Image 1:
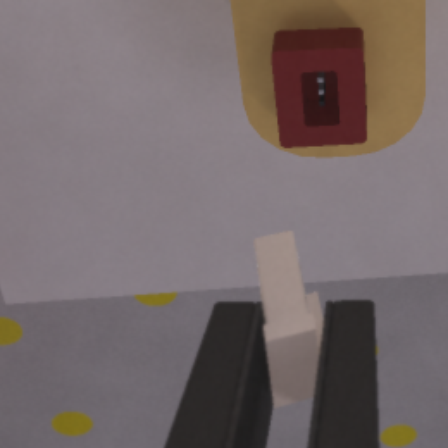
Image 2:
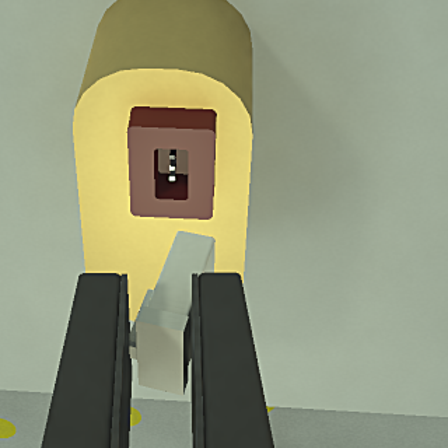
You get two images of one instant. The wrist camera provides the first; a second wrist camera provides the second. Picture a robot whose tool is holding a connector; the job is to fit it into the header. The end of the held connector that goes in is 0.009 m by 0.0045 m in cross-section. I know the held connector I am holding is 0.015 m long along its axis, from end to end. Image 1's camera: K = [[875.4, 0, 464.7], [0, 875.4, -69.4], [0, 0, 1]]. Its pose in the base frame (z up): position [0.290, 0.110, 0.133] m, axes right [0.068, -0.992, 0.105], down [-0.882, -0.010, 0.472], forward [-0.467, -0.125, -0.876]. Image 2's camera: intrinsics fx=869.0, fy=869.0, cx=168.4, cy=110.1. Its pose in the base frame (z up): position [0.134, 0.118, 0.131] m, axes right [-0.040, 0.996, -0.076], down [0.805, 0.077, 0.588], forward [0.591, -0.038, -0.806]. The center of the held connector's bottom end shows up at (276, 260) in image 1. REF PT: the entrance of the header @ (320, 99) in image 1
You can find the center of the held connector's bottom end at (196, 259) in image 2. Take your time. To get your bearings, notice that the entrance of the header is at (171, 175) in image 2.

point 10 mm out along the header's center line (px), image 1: (317, 150)
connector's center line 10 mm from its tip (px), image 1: (288, 331)
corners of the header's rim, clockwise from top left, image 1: (300, 72), (336, 70), (340, 125), (304, 126)
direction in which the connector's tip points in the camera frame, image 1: [-0.31, -0.45, 0.84]
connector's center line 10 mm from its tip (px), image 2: (172, 325)
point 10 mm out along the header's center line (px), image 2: (165, 224)
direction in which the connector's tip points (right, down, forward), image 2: [0.28, -0.57, 0.77]
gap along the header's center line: 2.18 cm
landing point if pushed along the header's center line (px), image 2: (204, 144)
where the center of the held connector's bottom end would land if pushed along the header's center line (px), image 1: (289, 134)
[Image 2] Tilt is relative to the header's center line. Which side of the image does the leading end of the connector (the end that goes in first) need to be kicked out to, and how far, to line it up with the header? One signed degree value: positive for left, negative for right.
11.9°
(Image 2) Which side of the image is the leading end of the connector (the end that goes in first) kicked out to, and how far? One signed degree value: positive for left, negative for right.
-11.9°
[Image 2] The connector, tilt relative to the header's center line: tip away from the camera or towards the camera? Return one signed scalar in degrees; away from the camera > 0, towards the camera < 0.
-1.1
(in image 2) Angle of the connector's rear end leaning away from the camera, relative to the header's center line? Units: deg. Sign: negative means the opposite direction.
1.1
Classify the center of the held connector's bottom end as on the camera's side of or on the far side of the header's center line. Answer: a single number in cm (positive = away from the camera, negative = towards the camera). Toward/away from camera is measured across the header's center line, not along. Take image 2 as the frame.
-0.61
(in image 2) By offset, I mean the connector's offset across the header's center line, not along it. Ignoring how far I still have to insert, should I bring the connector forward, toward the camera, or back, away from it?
I should bring it back.
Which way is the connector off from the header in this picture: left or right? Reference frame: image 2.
right
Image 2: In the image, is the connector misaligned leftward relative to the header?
No
